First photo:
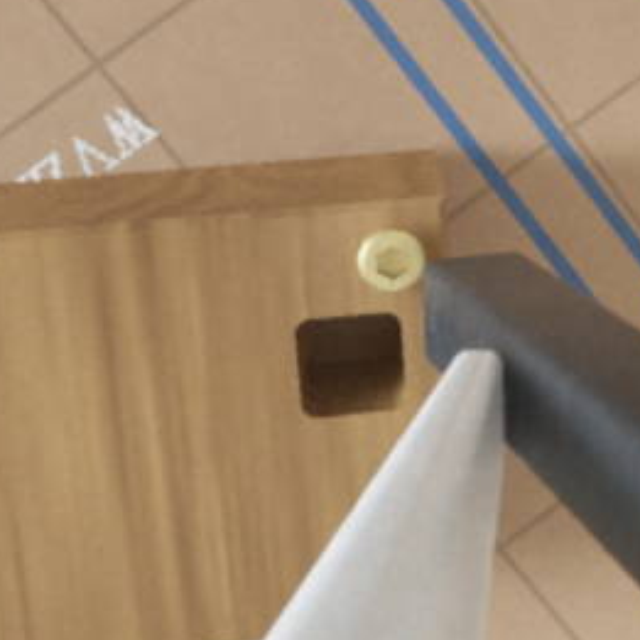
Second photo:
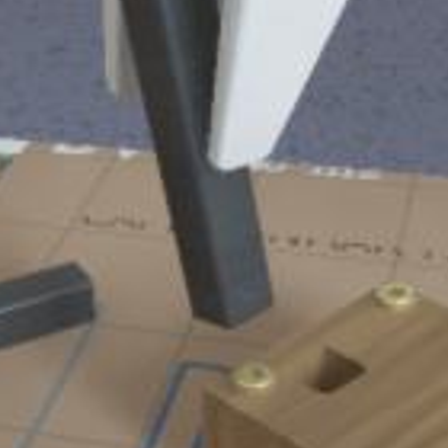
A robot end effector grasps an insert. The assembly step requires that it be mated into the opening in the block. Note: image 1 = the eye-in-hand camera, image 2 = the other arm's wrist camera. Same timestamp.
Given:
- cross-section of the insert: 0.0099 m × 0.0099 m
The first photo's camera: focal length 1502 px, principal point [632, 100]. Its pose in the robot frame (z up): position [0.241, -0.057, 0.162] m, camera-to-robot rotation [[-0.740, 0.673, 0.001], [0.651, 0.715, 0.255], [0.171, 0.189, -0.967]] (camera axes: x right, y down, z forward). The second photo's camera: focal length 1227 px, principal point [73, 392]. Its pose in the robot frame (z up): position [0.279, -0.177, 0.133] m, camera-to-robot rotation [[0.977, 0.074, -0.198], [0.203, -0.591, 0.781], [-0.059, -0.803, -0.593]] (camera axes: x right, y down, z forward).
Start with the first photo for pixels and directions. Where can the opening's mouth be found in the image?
[351, 365]
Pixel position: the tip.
[476, 308]
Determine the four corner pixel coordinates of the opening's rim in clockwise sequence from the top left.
[293, 320], [400, 310], [407, 409], [302, 420]
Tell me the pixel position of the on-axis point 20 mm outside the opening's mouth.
[348, 450]
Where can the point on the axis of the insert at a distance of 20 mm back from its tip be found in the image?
[542, 362]
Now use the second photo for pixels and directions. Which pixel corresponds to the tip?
[233, 309]
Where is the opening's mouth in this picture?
[323, 368]
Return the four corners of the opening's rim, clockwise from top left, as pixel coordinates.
[276, 368], [320, 342], [370, 369], [326, 396]
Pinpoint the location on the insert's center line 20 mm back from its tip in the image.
[208, 189]
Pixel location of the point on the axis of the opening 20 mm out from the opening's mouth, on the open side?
[331, 256]
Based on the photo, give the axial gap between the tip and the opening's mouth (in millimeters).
9
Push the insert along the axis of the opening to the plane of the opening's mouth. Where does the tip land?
[232, 356]
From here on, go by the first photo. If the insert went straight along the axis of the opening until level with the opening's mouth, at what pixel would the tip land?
[470, 278]
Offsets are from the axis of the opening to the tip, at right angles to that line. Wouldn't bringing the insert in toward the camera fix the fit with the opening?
No
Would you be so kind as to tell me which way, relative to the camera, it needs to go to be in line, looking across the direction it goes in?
Away from the camera
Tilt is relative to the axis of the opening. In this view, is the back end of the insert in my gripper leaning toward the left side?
No
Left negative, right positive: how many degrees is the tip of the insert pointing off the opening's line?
-11°
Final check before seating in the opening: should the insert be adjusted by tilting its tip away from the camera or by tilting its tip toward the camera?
It should be adjusted by tilting its tip 5° toward the camera.
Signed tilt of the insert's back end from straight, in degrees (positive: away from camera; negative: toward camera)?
-5°
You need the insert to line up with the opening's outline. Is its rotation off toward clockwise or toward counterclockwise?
It's off toward clockwise.
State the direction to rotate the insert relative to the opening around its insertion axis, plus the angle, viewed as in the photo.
counterclockwise, 2°
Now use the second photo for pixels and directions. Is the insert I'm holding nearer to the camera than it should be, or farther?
It's farther than it should be.
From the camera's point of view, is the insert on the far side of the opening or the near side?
The far side
